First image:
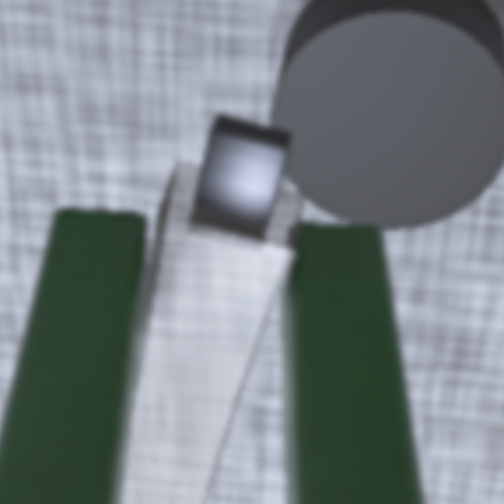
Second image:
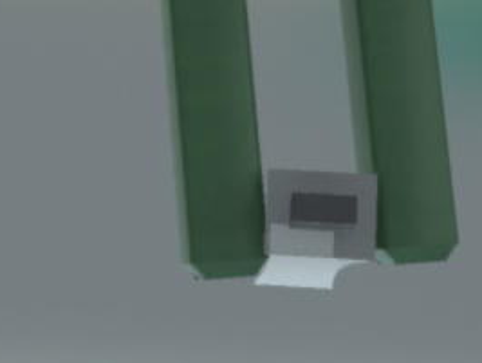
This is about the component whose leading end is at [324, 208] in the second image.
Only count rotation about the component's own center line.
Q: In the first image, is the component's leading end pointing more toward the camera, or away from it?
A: Toward
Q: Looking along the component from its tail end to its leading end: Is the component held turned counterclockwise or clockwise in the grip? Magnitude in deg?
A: Counterclockwise, 8 degrees
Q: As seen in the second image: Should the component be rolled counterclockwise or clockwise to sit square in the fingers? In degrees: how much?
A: Counterclockwise, 8 degrees
